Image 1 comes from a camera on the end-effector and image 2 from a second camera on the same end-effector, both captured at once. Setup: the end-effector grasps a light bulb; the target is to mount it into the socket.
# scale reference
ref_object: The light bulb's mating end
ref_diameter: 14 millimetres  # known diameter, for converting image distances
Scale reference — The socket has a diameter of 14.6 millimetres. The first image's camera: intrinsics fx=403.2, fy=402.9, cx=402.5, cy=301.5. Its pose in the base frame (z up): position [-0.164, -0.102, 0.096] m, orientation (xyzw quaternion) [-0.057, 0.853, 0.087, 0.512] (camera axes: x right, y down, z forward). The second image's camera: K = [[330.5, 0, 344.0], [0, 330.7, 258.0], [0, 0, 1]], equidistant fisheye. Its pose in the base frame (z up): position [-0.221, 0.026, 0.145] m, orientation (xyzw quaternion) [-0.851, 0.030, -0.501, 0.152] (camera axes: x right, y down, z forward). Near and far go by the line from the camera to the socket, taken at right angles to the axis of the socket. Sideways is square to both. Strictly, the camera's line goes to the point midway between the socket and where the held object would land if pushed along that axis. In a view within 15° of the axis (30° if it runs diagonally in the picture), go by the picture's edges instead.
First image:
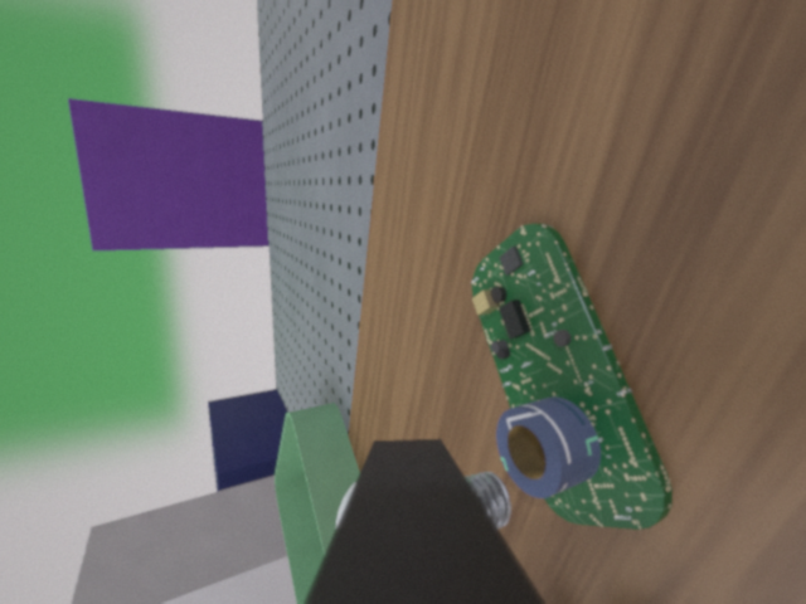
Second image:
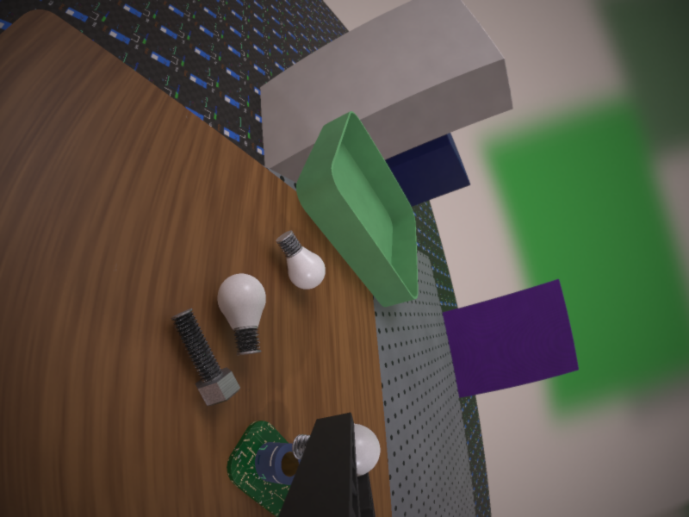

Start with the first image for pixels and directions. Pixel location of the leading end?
[495, 497]
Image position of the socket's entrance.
[525, 451]
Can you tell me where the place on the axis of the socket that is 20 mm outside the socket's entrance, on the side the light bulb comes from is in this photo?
[466, 472]
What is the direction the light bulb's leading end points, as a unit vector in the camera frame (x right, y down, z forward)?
[0.91, -0.01, 0.42]
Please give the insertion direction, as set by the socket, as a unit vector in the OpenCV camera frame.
[0.88, -0.09, 0.46]
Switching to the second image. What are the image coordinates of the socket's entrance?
[290, 464]
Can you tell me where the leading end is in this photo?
[299, 446]
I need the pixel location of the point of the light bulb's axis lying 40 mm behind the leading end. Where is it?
[370, 450]
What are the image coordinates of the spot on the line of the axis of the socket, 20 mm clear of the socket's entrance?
[319, 466]
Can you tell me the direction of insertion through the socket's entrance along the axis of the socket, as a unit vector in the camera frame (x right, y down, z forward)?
[-0.84, 0.29, 0.45]
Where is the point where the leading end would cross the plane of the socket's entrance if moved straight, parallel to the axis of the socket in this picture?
[285, 446]
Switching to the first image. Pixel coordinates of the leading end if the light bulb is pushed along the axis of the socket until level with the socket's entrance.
[522, 487]
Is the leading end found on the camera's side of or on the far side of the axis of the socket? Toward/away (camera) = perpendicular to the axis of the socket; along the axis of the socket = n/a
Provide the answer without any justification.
far side
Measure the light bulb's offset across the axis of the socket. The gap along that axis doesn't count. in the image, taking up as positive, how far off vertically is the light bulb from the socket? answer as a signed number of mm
-8 mm
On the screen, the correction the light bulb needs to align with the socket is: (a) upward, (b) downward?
(a) upward
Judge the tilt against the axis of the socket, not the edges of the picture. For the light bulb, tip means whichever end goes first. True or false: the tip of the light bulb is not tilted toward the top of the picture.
True
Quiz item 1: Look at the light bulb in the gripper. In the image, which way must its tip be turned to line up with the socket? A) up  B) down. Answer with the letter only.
A
